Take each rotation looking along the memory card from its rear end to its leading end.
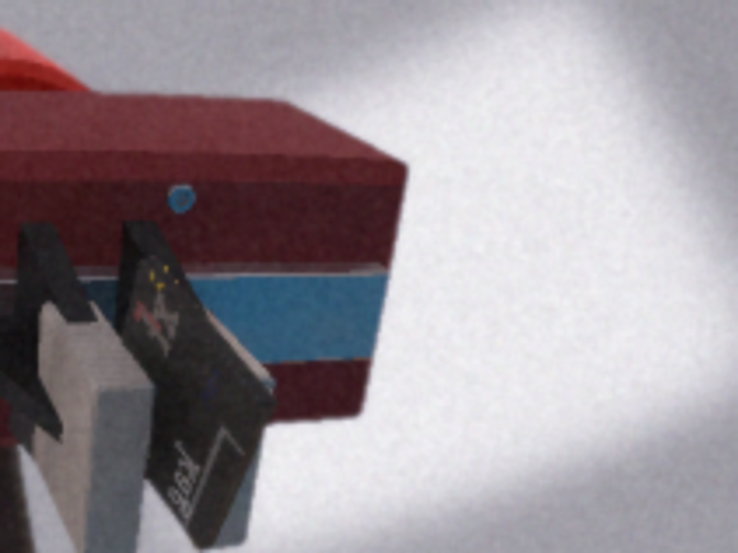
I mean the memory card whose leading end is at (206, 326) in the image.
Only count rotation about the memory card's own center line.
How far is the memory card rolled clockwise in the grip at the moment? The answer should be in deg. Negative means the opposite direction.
19.9
